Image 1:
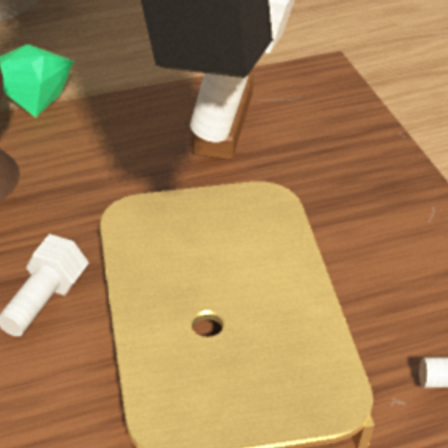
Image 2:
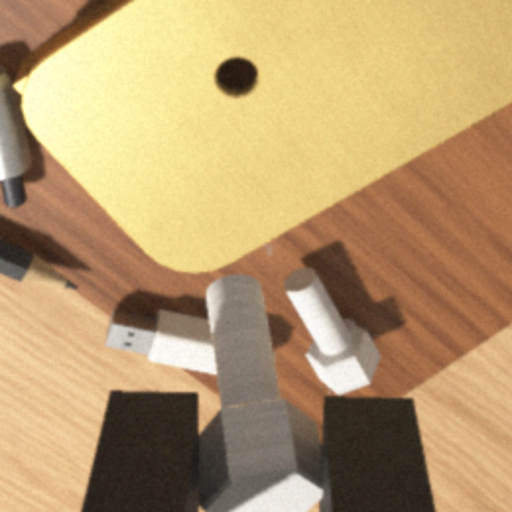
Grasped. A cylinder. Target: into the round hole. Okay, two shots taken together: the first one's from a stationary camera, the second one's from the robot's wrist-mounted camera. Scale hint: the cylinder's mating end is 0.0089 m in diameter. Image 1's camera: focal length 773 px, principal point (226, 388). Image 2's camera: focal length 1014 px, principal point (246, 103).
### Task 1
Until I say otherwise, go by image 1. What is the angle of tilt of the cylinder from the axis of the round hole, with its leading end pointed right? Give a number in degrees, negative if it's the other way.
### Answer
-15

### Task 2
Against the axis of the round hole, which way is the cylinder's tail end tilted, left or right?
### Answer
Right

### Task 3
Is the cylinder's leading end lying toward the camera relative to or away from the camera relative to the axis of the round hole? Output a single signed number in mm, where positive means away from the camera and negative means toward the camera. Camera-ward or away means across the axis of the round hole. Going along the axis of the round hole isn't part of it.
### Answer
-2.9

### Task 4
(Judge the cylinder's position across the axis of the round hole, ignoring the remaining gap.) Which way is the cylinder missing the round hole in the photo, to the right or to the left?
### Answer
It's missing it to the right.
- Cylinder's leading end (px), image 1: (209, 128)
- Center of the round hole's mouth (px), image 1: (207, 324)
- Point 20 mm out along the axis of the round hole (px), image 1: (207, 275)
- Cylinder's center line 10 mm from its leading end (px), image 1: (221, 89)
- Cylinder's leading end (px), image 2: (234, 291)
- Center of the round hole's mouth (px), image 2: (237, 77)
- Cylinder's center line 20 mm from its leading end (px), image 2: (251, 403)
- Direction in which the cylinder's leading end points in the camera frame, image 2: [-0.13, -0.69, 0.72]
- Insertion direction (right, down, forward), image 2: [-0.03, -0.49, 0.87]
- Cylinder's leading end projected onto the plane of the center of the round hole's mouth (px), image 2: (226, 85)
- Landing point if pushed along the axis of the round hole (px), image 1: (210, 331)
